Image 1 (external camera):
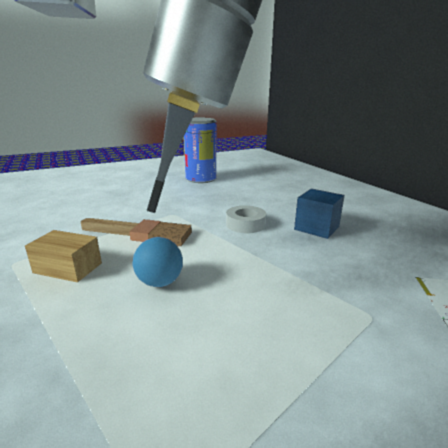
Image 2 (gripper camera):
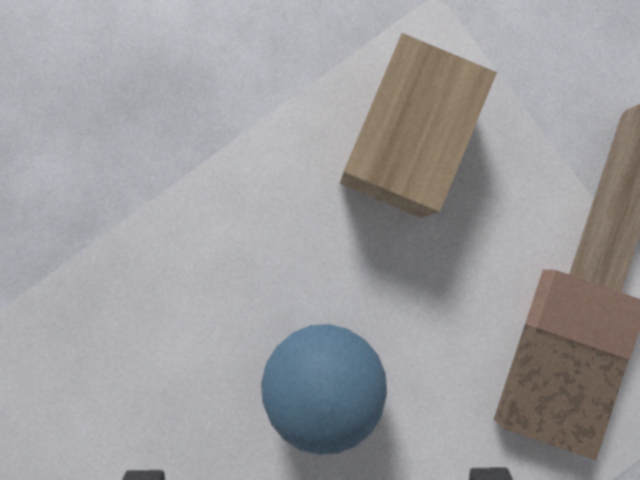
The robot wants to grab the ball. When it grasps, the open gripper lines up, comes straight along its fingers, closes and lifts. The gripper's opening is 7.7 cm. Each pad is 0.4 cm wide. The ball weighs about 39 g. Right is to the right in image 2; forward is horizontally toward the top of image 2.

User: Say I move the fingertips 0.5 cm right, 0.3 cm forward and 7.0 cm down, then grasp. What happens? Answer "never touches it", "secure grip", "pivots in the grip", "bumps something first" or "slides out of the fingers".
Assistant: secure grip
